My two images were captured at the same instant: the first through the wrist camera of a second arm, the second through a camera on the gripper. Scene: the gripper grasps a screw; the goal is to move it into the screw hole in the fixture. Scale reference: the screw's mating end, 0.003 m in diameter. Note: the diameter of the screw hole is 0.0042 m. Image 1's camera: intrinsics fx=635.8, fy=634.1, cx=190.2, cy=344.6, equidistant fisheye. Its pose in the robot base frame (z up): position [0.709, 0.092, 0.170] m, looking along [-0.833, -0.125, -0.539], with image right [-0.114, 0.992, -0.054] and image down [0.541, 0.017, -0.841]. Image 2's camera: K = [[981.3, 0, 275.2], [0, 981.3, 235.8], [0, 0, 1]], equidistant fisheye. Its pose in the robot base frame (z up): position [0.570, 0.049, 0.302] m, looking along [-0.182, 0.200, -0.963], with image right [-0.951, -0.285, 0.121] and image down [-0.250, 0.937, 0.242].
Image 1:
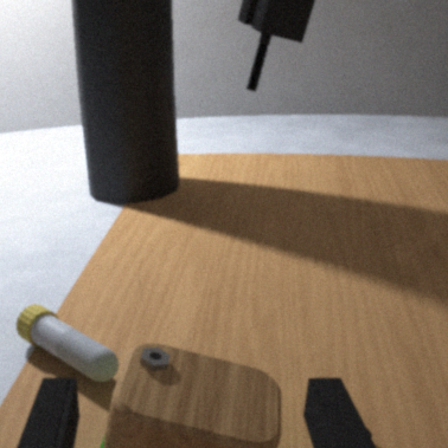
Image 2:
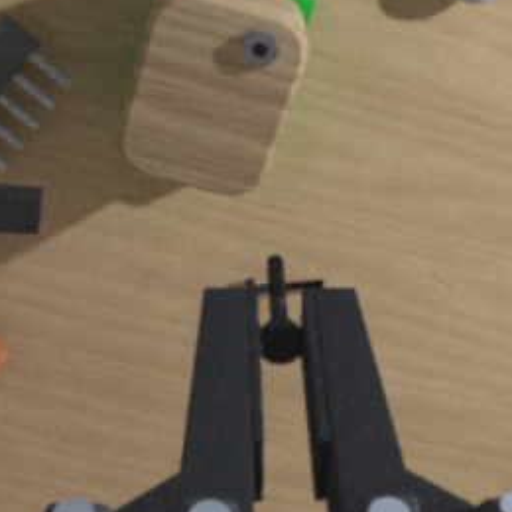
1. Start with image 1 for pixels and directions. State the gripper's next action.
Move the screw 7 mm to the left and 3 mm nearer to the camera. Then push it straight in.
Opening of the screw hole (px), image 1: [155, 356]
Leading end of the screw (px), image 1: [251, 90]
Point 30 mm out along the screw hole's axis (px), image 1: [175, 276]
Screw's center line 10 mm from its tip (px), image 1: [260, 54]
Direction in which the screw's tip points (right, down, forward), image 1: [-0.22, 0.80, 0.55]
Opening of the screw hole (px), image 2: [259, 50]
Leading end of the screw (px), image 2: [274, 261]
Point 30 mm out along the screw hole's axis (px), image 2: [262, 93]
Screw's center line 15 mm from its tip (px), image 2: [278, 309]
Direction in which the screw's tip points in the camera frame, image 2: [-0.04, -0.49, 0.87]
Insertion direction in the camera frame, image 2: [-0.04, -0.49, 0.87]
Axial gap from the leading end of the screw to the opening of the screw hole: 89 mm
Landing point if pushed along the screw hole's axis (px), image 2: [262, 80]
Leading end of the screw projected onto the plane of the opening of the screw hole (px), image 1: [179, 356]
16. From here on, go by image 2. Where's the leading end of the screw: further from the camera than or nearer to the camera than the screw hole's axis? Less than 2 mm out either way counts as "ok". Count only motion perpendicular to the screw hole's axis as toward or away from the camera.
Further
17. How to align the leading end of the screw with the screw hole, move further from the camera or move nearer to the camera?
Nearer
